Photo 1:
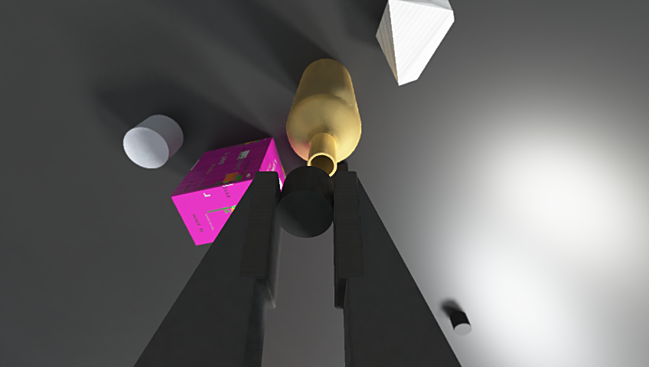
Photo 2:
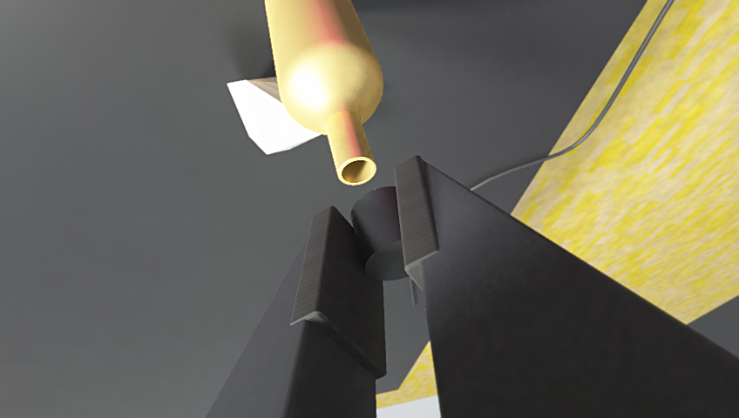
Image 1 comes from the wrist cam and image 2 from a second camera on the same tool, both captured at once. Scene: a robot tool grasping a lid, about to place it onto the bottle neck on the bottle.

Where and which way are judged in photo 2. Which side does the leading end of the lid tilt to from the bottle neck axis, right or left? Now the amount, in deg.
1° left

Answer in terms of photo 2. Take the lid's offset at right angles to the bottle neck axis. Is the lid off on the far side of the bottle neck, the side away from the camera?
No

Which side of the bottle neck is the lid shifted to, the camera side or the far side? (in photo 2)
The camera side, 1.7 mm.
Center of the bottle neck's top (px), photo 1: (321, 166)
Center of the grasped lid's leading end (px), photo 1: (308, 188)
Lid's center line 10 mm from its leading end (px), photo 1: (306, 205)
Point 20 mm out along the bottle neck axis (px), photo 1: (320, 194)
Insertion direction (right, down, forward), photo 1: [0.02, -0.48, 0.88]
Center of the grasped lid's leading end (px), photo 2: (383, 208)
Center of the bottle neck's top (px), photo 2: (357, 171)
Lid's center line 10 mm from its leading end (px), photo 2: (394, 242)
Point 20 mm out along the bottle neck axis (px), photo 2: (375, 232)
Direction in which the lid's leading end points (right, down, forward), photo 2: [-0.24, -0.75, 0.62]
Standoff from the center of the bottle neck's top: 15.3 mm
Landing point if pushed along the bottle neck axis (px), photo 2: (368, 163)
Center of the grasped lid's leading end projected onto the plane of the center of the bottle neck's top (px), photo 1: (311, 166)

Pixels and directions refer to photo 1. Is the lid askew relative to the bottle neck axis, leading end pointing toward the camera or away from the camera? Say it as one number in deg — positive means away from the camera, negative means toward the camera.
-1
